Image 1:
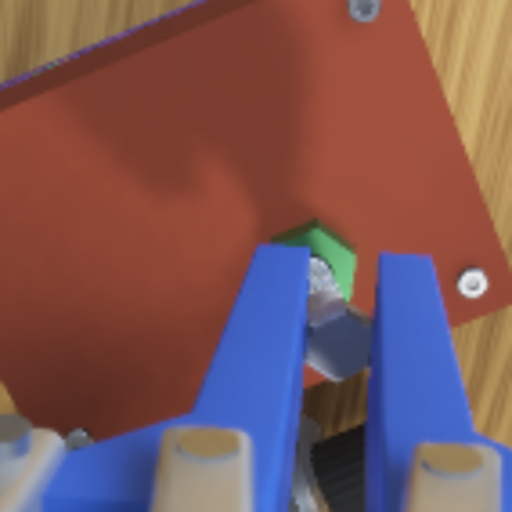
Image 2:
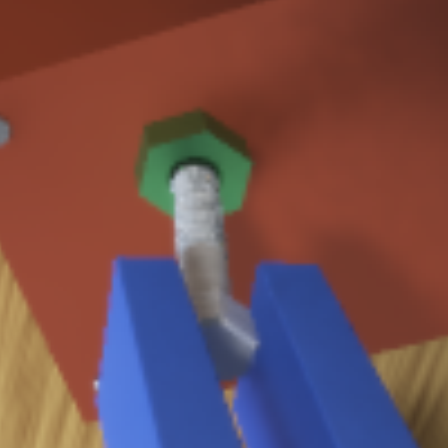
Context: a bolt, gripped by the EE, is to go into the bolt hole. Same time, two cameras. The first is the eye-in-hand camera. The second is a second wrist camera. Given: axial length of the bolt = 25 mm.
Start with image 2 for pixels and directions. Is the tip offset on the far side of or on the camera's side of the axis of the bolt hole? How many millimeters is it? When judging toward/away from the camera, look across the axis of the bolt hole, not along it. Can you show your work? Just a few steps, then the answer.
Image 2: tip at [195, 182], bolt hole at [195, 178]
Image 1: tip at [311, 274], bolt hole at [311, 275]
Let g be the gap along the axis, d the offset away from image 2's camera, and s the offset to the right in image 2
s ≈ 0.0 mm
In image 2 it looks 0.4 mm out along the axis: 0.62 g + 0.78 d = 0.4
In image 1 it looks -0.1 mm out along the axis: 0.34 g - 0.93 d + 0.16 s = -0.1
Solving: g = 0.3 mm, d = 0.2 mm
So: far side, 0.2 mm

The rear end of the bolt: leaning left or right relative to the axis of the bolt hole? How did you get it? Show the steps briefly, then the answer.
Tip at [195, 182]
20 mm back along its center line: [208, 315]
If it were straight, that would be at [229, 313]
The difference has a component of 20.8 px left
At about 10.42 px/mm, that's 20.8 / 10.42 = 2.0 mm
Its rear end leans asin(2.0 / 20) = 6° that way, so its tip points right
So: left
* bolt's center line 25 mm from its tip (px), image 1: [341, 346]
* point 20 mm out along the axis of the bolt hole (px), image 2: [228, 309]
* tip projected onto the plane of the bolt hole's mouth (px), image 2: [195, 180]
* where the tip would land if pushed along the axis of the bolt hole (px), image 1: [310, 273]

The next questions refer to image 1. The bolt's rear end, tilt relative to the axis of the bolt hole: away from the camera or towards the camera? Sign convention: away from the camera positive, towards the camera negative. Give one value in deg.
-1
